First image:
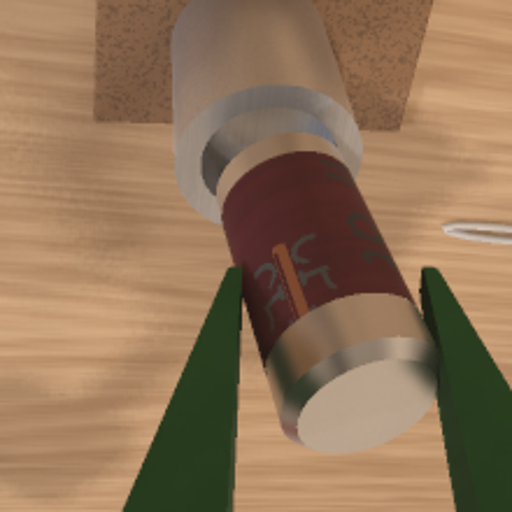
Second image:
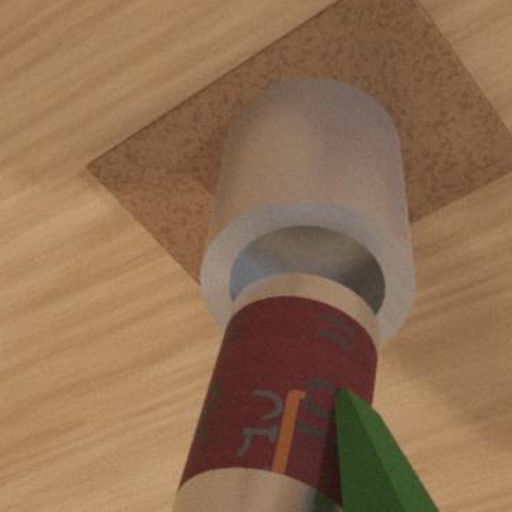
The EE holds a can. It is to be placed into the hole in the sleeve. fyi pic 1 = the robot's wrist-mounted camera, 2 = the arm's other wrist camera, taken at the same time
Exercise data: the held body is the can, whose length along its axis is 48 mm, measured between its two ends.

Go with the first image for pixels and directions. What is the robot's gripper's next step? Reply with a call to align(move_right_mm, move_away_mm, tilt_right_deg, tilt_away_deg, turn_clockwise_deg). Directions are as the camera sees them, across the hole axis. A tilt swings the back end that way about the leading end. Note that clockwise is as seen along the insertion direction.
align(-1.2, 1.2, -8, -3, 0)
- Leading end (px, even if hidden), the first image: (278, 177)
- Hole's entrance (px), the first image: (269, 162)
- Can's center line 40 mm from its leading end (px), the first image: (349, 358)
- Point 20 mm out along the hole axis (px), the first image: (283, 237)
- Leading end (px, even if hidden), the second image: (306, 319)
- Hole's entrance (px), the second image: (306, 288)
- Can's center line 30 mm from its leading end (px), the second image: (274, 470)
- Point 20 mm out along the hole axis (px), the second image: (302, 372)
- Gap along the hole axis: 6.1 mm
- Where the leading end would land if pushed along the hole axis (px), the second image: (307, 295)
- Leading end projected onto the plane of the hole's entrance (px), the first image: (274, 156)
